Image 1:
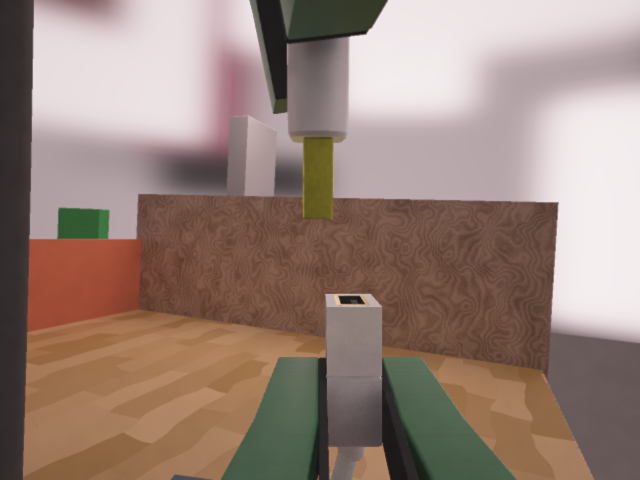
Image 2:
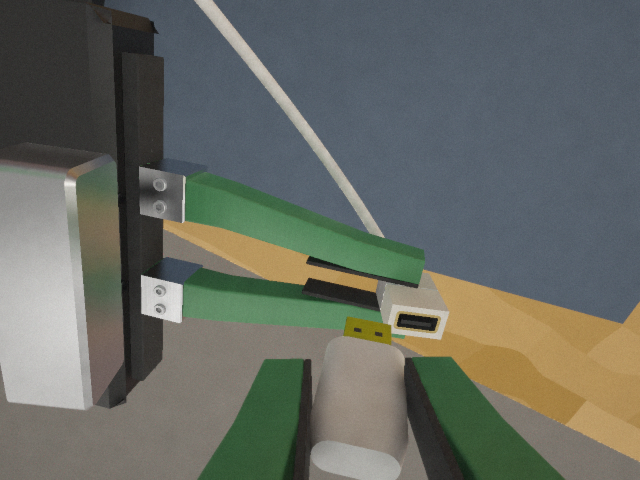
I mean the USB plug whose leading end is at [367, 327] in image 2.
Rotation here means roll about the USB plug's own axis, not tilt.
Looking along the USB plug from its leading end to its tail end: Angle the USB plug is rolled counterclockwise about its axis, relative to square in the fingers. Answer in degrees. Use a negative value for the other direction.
8
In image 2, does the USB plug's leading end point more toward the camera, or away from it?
Away
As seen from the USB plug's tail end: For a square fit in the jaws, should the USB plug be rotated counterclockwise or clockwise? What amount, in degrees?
8° counterclockwise
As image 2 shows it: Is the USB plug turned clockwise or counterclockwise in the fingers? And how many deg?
8° clockwise
